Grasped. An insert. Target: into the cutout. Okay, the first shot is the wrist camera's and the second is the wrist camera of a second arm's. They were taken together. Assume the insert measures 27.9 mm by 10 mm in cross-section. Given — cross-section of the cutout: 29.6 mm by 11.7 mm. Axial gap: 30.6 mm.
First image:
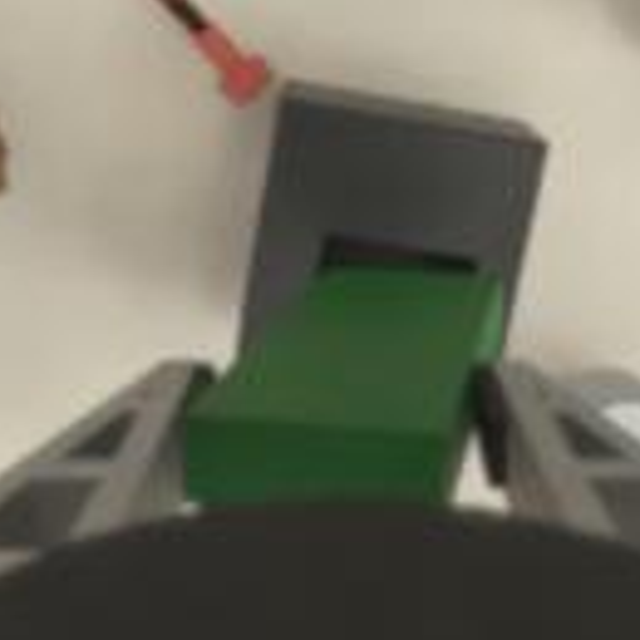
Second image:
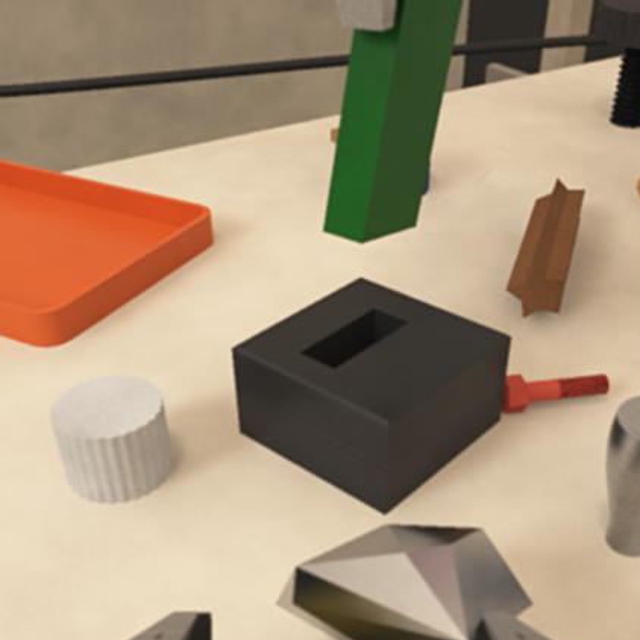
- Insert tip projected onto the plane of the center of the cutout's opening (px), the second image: [369, 343]
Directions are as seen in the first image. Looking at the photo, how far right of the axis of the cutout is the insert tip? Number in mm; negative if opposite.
+2.0
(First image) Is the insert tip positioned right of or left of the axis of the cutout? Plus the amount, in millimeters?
2.0 mm right
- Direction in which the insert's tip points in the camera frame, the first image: [0.21, -0.12, 0.97]
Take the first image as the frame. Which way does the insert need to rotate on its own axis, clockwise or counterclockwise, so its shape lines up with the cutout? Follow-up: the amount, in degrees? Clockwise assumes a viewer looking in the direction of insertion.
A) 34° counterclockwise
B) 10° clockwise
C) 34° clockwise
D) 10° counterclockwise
B
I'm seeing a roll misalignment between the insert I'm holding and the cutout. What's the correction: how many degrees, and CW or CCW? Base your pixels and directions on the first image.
10° CW
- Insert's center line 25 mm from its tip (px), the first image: [387, 345]
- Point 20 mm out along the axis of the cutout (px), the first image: [403, 308]
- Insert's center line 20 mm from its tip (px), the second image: [388, 138]
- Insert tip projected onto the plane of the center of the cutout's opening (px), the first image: [401, 251]
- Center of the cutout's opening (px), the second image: [355, 337]
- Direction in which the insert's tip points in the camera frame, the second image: [-0.16, 0.86, 0.48]
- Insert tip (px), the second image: [371, 229]
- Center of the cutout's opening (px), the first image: [396, 274]
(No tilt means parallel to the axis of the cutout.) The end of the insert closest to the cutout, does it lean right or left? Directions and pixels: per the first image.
It leans right.
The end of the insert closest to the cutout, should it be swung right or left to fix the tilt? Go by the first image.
It should be swung left.
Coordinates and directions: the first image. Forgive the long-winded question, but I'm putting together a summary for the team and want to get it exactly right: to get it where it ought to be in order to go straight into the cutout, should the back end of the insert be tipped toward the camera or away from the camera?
Away
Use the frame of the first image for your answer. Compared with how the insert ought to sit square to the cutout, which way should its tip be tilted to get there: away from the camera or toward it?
Toward it
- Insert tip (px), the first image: [414, 302]
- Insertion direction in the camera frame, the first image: [-0.02, -0.18, 0.98]
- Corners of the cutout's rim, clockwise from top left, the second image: [299, 352], [374, 308], [408, 322], [334, 369]
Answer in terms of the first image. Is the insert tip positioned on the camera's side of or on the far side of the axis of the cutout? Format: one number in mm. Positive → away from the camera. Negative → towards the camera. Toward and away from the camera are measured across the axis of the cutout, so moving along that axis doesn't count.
-4.2
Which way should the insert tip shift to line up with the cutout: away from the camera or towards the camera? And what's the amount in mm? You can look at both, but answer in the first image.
4.2 mm away
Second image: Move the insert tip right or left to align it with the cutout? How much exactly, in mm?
3.5 mm left
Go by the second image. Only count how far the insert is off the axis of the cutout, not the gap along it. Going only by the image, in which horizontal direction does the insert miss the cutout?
Rightward
